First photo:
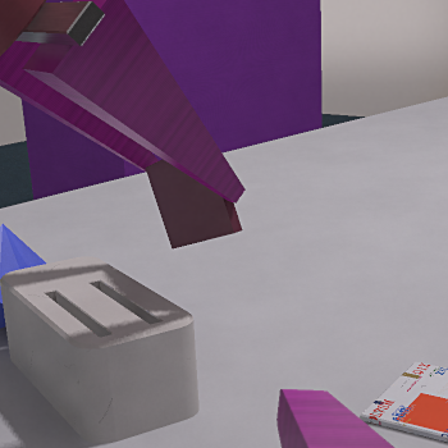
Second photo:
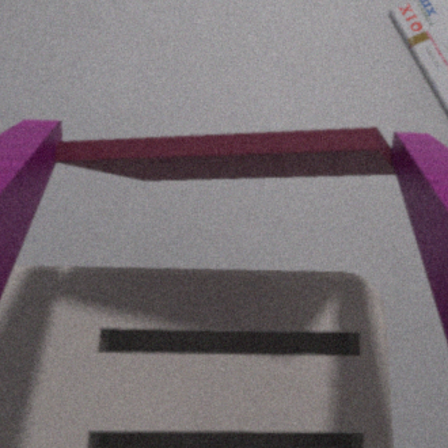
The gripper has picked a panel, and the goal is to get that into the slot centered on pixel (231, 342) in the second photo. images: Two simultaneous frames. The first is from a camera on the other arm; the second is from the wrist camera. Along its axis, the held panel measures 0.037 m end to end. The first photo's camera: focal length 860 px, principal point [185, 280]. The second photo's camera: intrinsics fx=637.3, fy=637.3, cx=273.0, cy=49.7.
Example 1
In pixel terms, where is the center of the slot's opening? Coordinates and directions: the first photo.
[123, 300]
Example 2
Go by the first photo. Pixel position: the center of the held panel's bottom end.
[204, 240]
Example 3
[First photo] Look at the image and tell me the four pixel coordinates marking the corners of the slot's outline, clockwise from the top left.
[88, 282], [99, 279], [162, 320], [150, 323]
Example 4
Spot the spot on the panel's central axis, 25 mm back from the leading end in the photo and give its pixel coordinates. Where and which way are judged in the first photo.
[185, 182]
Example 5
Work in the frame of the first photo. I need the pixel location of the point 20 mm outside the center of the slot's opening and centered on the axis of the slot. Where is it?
[118, 253]
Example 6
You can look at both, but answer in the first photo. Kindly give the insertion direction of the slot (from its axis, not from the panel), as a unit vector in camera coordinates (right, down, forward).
[0.06, 0.94, 0.33]
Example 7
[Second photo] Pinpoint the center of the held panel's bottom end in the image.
[265, 169]
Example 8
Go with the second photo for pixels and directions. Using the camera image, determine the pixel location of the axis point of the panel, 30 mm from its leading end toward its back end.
[219, 151]
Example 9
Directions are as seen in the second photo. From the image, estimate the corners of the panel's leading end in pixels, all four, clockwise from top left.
[146, 165], [397, 157], [398, 174], [145, 181]
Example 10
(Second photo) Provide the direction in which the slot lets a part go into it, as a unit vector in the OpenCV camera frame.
[-0.07, 0.40, 0.92]
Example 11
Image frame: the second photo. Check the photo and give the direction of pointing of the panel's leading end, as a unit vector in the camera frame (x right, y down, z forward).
[0.27, 0.28, 0.92]
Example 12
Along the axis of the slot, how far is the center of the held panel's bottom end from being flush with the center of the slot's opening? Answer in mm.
19.5 mm
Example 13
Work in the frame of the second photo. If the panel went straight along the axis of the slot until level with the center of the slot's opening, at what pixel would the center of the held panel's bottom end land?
[260, 187]
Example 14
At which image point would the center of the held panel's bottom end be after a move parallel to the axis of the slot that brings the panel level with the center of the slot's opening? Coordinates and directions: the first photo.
[207, 285]
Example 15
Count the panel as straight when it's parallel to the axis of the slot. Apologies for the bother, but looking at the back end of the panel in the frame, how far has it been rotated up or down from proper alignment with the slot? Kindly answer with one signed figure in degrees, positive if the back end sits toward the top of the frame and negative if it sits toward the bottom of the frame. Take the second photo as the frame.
-6°
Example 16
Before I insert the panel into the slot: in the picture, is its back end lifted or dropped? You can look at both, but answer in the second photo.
Dropped
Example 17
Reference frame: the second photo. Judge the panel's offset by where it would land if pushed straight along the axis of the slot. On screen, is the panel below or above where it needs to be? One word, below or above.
above
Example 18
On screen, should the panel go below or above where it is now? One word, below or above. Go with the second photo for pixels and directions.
below
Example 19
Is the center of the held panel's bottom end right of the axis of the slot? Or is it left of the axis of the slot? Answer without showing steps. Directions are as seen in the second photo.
Right
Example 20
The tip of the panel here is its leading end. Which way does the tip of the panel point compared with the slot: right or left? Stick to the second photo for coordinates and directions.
Right
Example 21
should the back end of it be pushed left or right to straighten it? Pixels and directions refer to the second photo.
right
